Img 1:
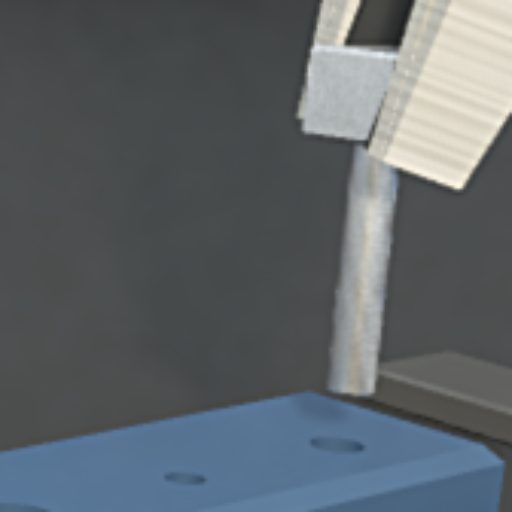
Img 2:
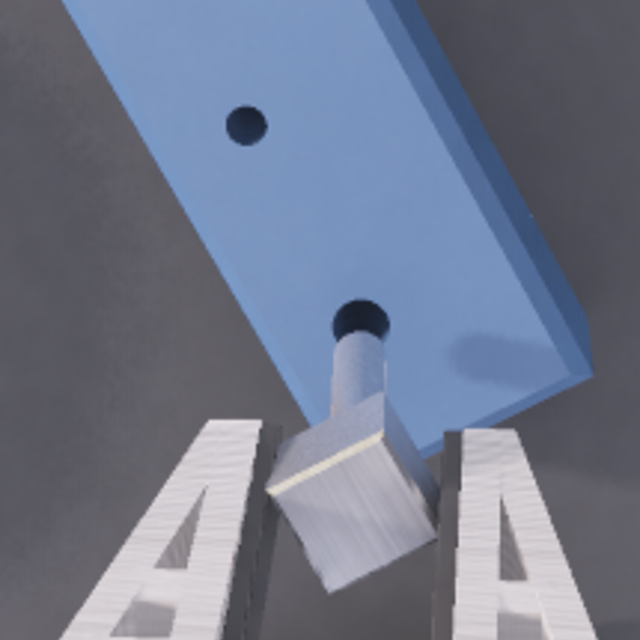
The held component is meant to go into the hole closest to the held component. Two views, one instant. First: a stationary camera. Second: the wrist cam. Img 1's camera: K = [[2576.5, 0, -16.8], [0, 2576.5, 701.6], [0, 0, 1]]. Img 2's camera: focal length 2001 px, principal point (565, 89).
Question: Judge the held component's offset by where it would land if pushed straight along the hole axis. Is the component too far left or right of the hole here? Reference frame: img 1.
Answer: right

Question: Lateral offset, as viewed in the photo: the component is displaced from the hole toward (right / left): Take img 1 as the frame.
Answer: Right

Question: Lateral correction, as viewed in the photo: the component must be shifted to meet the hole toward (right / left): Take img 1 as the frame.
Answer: Left

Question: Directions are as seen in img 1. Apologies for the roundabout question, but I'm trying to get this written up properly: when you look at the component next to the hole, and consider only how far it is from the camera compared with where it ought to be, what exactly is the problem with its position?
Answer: It's too far from the camera

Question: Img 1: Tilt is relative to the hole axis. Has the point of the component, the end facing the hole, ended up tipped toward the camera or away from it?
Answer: Toward the camera
